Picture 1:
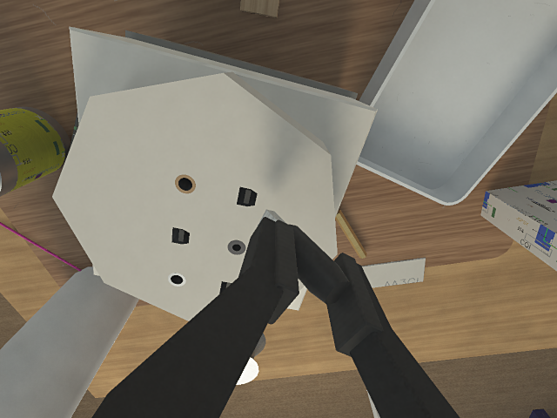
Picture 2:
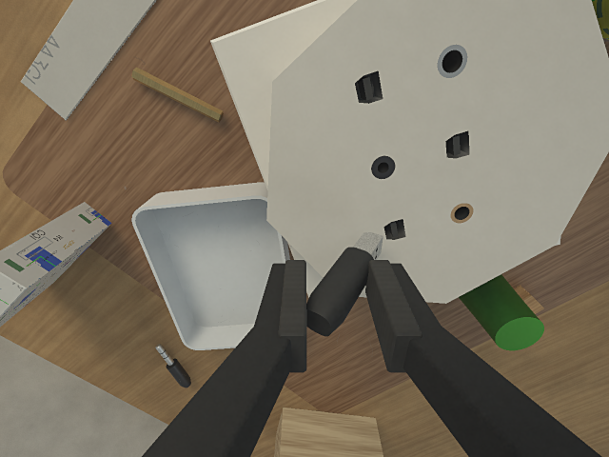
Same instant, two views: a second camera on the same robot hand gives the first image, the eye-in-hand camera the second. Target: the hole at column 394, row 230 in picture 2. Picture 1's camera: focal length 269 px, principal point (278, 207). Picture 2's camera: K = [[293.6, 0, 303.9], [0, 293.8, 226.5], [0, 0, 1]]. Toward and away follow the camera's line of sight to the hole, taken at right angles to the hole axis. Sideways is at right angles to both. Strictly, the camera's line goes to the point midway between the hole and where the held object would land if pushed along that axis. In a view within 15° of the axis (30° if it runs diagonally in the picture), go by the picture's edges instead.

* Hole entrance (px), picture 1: (247, 197)
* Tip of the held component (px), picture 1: (268, 218)
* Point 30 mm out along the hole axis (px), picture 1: (237, 238)
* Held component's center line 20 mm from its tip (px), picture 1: (297, 249)
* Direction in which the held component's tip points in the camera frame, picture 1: [-0.54, -0.51, 0.67]
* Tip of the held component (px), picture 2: (372, 241)
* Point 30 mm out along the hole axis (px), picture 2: (421, 277)
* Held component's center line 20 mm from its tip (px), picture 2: (349, 275)
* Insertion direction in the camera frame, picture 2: [0.00, -0.46, 0.89]
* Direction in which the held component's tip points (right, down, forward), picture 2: [0.53, -0.52, 0.67]
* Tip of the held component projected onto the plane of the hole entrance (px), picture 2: (368, 230)
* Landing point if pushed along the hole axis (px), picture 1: (268, 209)
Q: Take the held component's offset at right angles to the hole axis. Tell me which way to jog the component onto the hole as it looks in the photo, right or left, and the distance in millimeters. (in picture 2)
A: Right, 9 millimeters
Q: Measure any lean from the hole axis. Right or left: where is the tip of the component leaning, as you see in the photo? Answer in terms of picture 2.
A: right
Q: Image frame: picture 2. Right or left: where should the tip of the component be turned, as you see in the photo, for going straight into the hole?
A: left
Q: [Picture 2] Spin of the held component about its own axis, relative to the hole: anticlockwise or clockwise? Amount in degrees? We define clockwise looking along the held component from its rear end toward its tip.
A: 17° clockwise
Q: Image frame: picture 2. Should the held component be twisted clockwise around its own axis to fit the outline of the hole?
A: No
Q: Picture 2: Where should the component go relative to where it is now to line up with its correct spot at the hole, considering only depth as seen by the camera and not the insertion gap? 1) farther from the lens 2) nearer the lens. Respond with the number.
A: 1
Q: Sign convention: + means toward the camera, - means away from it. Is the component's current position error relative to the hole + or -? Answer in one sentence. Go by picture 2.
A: The error is +.
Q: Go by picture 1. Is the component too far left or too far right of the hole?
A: right
